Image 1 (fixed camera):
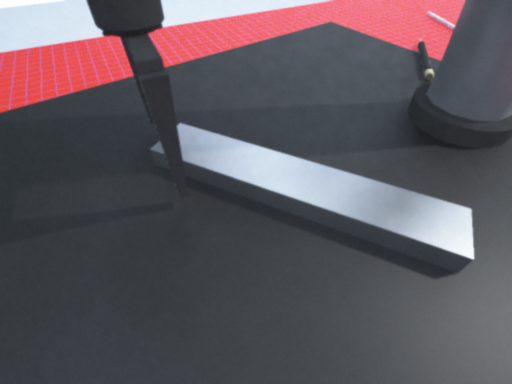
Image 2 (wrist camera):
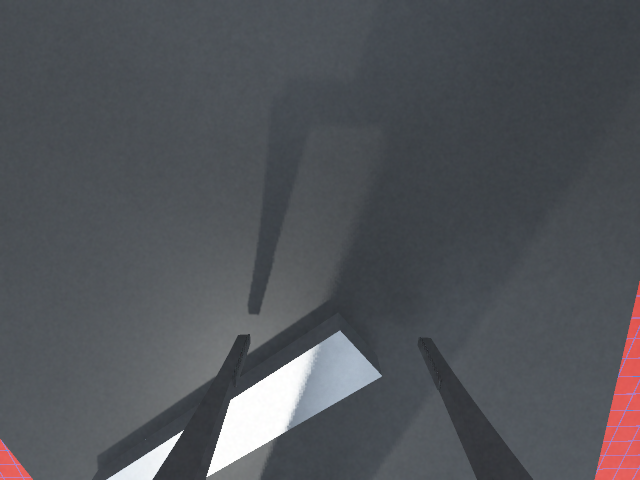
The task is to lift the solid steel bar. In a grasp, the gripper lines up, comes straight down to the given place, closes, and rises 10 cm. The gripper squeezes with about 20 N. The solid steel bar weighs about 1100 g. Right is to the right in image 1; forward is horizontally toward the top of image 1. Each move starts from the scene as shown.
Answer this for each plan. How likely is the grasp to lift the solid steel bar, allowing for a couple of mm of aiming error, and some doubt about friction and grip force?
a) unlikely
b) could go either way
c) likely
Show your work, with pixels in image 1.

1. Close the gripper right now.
Open fingertips: (154, 123) and (182, 191)
Their height above the table: 1.0 cm
Way in: clear.
The fingers overlap it by 0.6 cm from their tips.
They meet a corner or a slope.
That's too steep for friction to hold.
Answer: a

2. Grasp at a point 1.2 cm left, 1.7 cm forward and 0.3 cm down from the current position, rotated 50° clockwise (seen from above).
Open fingertips: (118, 177) and (189, 115)
Their height above the table: 0.7 cm
Way in: clear.
Between the pads: nothing. They close 0.6 cm to the side of it.
Answer: a

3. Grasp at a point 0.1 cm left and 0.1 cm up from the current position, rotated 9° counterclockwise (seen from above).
Open fingertips: (144, 124) and (190, 187)
Their height above the table: 1.1 cm
Way in: clear.
The fingers overlap it by 0.5 cm from their tips.
They meet a corner or a slope.
That's too steep for friction to hold.
Answer: a

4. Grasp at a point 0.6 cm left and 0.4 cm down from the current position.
Open fingertips: (148, 126) and (174, 195)
Their height above the table: 0.6 cm
Way in: clear.
The fingers overlap it by 1.0 cm from their tips.
They meet a corner or a slope.
That's too steep for friction to hold.
Answer: a

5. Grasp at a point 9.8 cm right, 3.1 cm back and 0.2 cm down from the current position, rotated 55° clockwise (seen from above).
Open fingertips: (265, 228) and (318, 147)
Their height above the table: 0.8 cm
Way in: clear.
The fingers overlap it by 0.8 cm from their tips.
Width at the pads: 3.9 cm
Once gripped, the pads press on it head-on.
Weight: about 1100 g
Center of mass: (293, 184), 0.2 cm horizontally from the middle of where it's gripped
The pads can hold that.
Answer: c
